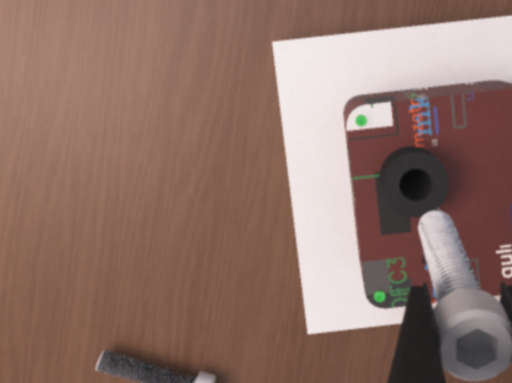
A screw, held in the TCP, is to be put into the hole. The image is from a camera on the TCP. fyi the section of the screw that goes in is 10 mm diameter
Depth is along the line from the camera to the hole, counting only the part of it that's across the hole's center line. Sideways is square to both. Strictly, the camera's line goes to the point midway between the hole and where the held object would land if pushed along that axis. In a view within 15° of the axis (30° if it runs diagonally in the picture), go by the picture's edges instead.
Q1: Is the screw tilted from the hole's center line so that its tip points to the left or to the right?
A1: right
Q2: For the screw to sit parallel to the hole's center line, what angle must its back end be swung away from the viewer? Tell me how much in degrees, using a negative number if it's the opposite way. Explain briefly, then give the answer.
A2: If it were straight, the screw would be seen about 21° from end-on
It's seen about 26° from end-on
Its back end leans 26 - 21 = 5° away from the viewer, so its tip points toward the viewer
Final answer: -5
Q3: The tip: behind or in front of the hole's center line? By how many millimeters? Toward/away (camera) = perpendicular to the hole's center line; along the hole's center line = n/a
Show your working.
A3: Tip at (435, 225), hole at (415, 184)
Gap along the axis ≈ 39.8 mm
Pushed straight in, it lands at (413, 189)
Its miss has a component of 2.3 px away from the viewer
Scale that way ≈ 2.79 px/mm
Offset = 2.3 / 2.79 = 0.8 mm
Final answer: behind, 0.8 mm
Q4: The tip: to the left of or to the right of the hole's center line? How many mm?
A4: left, 1.4 mm
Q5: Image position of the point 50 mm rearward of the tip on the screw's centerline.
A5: (472, 336)
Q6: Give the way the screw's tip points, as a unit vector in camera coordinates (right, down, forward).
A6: [0.02, -0.22, 0.98]
